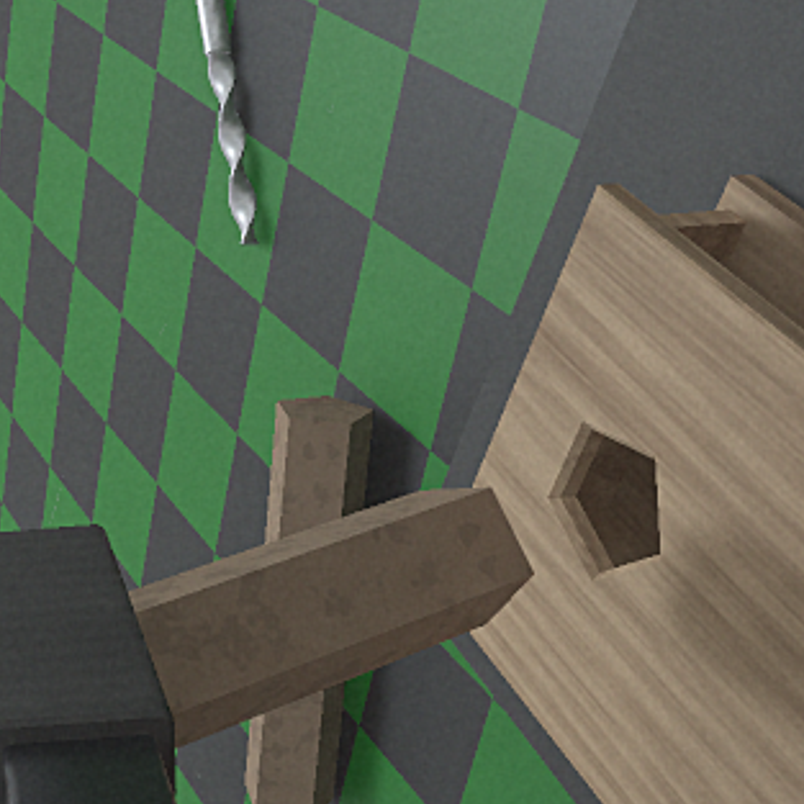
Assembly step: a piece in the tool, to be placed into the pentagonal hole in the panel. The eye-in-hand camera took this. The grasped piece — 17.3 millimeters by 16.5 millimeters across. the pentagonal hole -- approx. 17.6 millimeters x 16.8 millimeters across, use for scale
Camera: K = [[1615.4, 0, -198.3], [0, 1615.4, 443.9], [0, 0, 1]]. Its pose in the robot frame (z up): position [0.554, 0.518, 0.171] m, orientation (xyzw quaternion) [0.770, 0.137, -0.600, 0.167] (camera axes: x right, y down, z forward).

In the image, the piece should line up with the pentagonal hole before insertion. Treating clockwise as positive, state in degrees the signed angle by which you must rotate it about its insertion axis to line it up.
+21°
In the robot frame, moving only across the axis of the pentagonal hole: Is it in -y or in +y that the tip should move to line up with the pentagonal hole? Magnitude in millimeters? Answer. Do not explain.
+y, 3 mm
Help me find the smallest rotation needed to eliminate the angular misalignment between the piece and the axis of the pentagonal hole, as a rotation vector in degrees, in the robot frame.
[-3, -14, 0]
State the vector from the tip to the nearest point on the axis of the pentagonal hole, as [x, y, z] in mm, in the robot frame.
[-1.3, 3.3, 0.0]
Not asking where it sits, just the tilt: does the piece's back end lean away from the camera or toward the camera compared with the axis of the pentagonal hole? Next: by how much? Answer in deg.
toward, 10°
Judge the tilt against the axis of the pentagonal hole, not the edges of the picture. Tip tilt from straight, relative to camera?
10° away from the camera.
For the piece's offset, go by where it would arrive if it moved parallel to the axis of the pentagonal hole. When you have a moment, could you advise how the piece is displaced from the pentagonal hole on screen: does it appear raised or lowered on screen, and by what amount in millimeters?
Lowered, 3 mm
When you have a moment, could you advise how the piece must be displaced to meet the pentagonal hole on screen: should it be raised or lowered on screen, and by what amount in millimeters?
Raised, 3 mm
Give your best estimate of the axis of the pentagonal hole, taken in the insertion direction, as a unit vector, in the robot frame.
[0.00, 0.00, -1.00]
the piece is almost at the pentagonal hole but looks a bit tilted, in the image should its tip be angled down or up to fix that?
its tip should be angled down.
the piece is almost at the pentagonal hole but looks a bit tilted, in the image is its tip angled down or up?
its tip is angled up.
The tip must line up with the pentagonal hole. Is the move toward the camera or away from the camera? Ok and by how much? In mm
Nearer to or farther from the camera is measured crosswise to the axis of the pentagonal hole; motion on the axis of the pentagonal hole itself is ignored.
toward, 1 mm
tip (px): (469, 549)
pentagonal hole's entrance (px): (606, 503)
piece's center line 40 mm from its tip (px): (203, 648)
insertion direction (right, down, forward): [0.97, -0.09, 0.22]
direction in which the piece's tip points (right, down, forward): [0.88, -0.24, 0.41]
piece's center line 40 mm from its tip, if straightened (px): (155, 587)
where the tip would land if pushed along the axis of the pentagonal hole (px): (607, 532)
